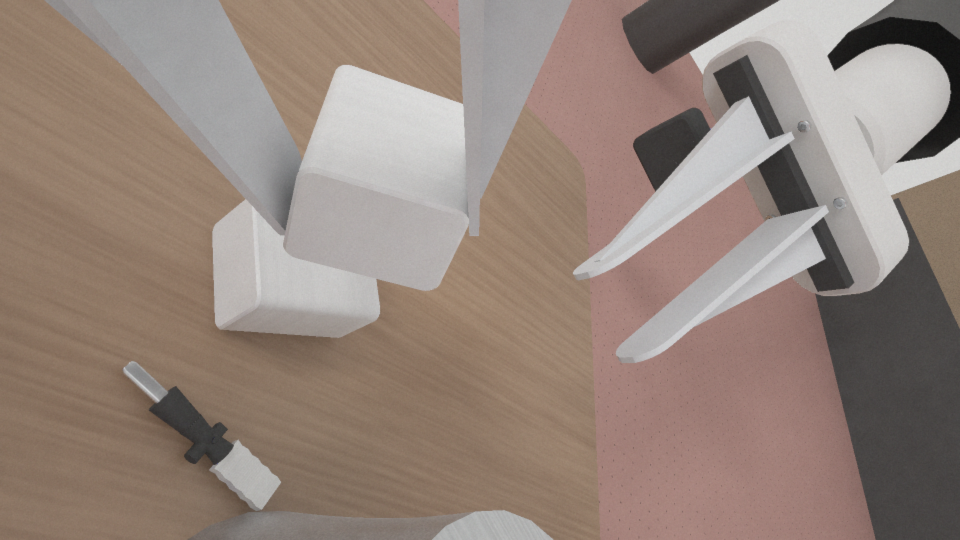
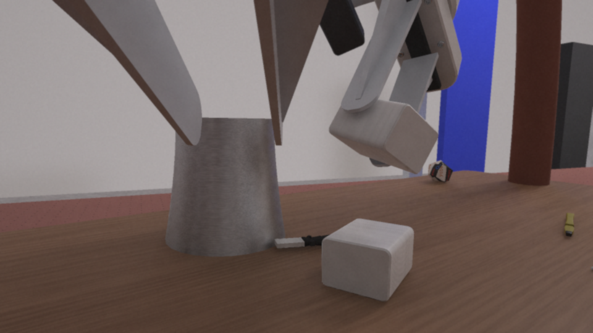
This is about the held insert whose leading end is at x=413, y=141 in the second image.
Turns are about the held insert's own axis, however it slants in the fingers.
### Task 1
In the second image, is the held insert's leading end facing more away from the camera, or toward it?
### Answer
Toward
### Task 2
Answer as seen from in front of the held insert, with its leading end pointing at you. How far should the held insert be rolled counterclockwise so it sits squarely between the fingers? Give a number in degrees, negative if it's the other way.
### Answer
-21.1
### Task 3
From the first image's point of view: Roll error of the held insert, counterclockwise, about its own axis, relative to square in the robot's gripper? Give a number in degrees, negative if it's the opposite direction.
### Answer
-21.1
